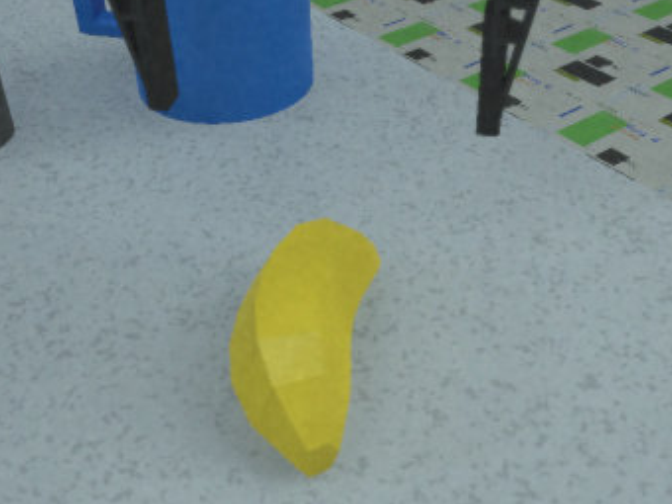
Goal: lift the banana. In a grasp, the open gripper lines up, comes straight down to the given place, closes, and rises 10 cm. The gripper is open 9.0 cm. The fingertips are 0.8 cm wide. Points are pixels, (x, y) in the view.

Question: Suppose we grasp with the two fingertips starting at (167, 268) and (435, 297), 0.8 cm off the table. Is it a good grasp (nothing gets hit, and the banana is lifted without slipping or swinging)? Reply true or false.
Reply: true
